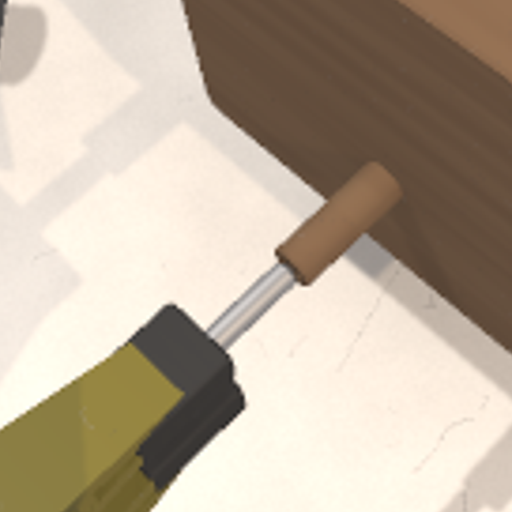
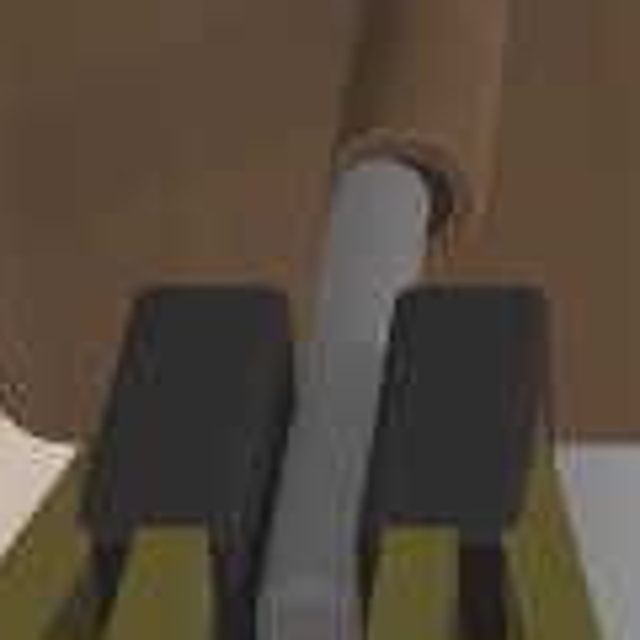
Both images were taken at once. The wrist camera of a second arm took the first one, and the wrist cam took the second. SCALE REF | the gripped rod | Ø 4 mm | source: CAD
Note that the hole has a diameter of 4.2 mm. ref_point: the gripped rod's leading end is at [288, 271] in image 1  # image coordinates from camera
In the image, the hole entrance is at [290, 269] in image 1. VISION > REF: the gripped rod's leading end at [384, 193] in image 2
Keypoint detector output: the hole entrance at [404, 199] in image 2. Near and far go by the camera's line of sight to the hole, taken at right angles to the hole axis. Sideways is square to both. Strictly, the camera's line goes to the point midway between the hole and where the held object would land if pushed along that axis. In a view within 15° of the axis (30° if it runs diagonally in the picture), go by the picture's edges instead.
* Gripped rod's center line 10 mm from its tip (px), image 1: [235, 321]
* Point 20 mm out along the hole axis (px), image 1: [182, 371]
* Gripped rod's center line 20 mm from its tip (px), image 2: [338, 460]
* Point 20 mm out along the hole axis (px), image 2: [361, 466]
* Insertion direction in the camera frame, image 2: [0.00, -0.54, 0.84]
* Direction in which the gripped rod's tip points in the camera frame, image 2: [0.00, -0.54, 0.84]
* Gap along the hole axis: 0.1 mm
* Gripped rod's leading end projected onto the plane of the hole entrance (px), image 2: [384, 191]
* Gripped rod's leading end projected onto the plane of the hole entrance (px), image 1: [289, 270]
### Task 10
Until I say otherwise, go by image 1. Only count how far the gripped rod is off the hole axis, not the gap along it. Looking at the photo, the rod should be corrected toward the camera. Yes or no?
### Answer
Yes
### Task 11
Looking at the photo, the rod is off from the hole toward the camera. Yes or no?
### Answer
No
